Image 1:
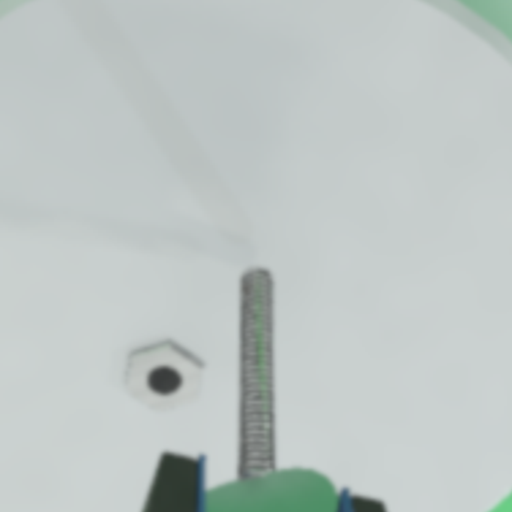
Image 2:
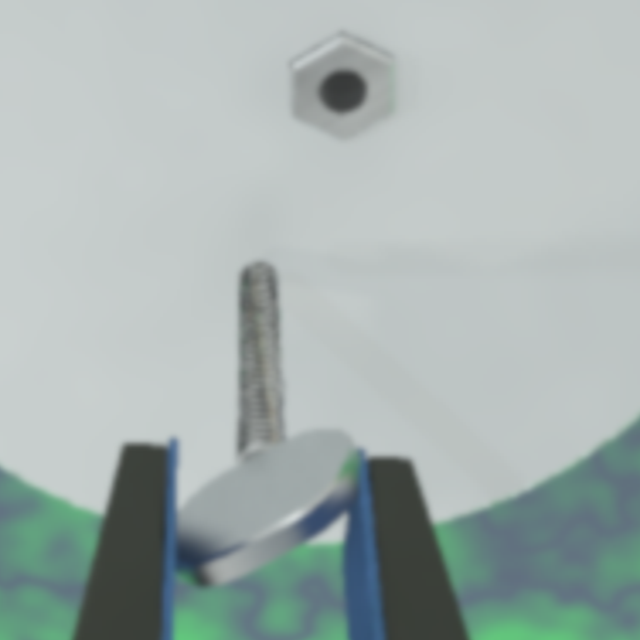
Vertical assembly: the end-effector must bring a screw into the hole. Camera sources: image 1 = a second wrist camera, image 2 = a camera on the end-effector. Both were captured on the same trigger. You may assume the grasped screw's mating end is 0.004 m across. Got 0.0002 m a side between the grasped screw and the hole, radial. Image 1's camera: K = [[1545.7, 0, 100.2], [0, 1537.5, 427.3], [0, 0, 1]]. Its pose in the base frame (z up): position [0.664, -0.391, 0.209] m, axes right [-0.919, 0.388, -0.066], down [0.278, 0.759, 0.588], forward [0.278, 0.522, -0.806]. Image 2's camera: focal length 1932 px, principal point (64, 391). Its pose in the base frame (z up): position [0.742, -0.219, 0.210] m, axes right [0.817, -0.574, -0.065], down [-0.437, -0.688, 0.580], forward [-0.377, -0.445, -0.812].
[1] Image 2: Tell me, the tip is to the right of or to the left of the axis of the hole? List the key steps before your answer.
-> Tip at (258, 278), hole at (343, 91)
Gap along the axis ≈ 2.6 mm
Pushed straight in, it lands at (257, 263)
Its miss has a component of 96.9 px to the left
Scale that way ≈ 10.87 px/mm
Offset = 96.9 / 10.87 = 8.9 mm
So: Left
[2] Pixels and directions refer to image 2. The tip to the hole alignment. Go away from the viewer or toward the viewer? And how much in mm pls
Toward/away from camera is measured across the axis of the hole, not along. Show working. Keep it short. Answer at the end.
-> Image 2: tip at (258, 278), hole at (343, 91)
Image 1: tip at (256, 278), hole at (164, 380)
Let g be the gap along the axis, d the offset away from image 2's camera, and s the offset to the right in image 2
s ≈ -8.9 mm
In image 2 it looks 16.2 mm out along the axis: 0.45 g + 0.89 d + 0.05 s = 16.2
In image 1 it looks -12.4 mm out along the axis: 0.56 g - 0.82 d - 0.05 s = -12.4
Solving: g = 2.6 mm, d = 17.4 mm
So: Toward, 17.4 mm
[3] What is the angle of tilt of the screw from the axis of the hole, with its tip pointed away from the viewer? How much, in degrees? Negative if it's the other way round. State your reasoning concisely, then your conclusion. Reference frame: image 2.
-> Tip at (258, 278)
30 mm back along its center line: (261, 439)
If it were straight, that would be at (264, 472)
The difference has a component of 32.4 px toward the viewer
At about 9.77 px/mm, that's 32.4 / 9.77 = 3.3 mm
Its rear end leans asin(3.3 / 30) = 6° that way, so its tip points away from the viewer
So: 6
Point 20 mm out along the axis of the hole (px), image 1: (158, 480)
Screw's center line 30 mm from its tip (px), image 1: (256, 456)
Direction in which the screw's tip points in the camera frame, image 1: [0.07, -0.67, 0.74]
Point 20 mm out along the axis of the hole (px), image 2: (355, 202)
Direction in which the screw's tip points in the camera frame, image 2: [0.08, -0.49, 0.87]
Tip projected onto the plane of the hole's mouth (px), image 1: (256, 266)
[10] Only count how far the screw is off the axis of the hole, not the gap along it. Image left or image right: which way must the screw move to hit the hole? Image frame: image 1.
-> Image left
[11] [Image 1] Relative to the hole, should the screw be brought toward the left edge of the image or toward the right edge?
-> It should be brought toward the left edge.
